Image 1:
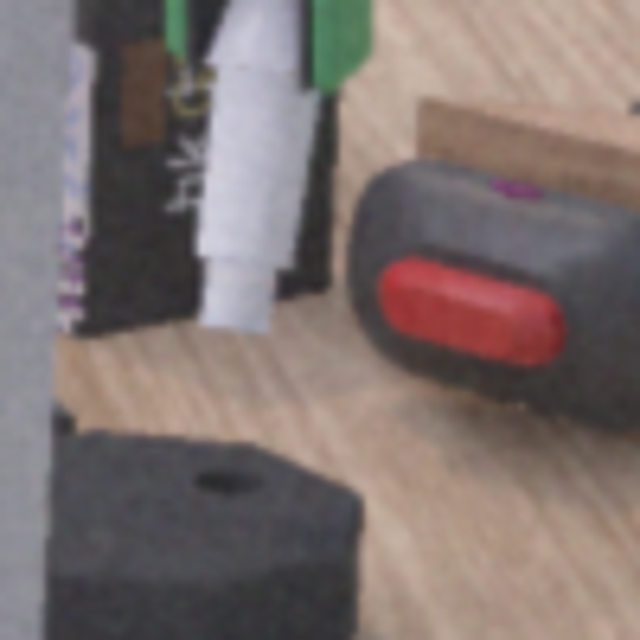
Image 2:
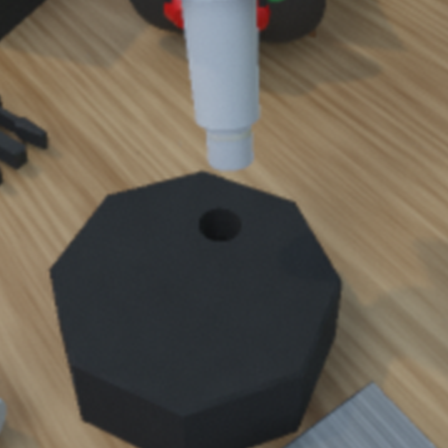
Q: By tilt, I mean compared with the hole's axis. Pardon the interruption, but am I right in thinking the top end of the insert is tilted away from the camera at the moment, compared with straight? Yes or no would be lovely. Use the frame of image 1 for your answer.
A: Yes
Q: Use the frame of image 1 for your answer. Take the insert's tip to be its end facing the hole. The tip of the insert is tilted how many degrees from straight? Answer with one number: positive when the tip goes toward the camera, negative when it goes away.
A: +21°
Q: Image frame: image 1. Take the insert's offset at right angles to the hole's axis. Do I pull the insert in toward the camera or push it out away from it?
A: Push it out away from the camera, 5 mm.
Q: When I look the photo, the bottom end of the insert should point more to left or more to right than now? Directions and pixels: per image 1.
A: right
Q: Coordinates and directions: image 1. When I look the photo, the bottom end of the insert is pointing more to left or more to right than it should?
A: left
